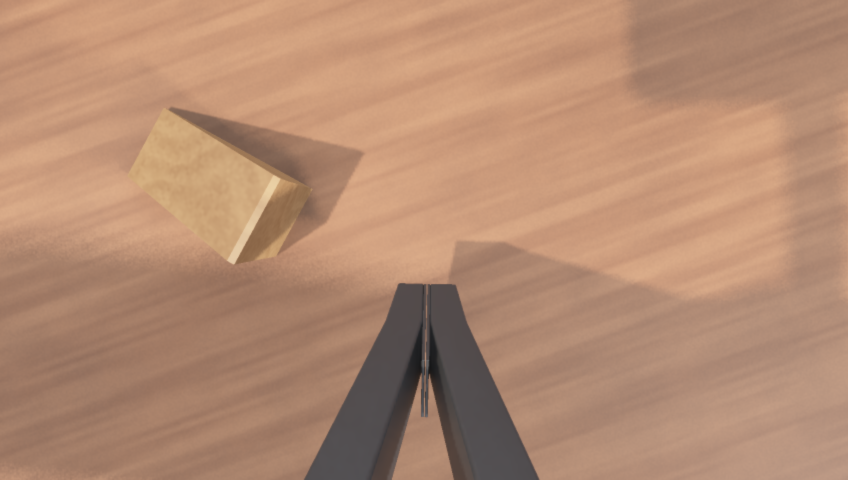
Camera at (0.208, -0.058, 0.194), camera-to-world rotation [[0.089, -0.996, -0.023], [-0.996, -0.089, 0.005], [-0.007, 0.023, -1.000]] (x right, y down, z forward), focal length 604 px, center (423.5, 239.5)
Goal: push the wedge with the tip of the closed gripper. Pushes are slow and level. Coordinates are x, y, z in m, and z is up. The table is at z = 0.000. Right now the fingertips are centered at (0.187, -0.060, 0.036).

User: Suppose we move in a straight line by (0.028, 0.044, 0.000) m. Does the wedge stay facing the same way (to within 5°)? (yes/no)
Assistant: no

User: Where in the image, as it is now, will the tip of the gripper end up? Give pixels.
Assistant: (269, 187)

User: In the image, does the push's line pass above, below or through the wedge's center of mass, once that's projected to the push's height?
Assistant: Above it

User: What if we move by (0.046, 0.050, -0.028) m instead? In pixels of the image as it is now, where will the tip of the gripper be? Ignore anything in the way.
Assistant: (276, 133)

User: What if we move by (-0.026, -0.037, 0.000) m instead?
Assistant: (559, 419)

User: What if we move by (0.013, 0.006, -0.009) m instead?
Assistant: (410, 256)

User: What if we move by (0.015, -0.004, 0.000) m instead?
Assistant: (448, 252)

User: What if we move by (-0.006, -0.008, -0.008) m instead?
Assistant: (452, 328)

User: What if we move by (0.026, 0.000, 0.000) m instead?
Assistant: (435, 209)
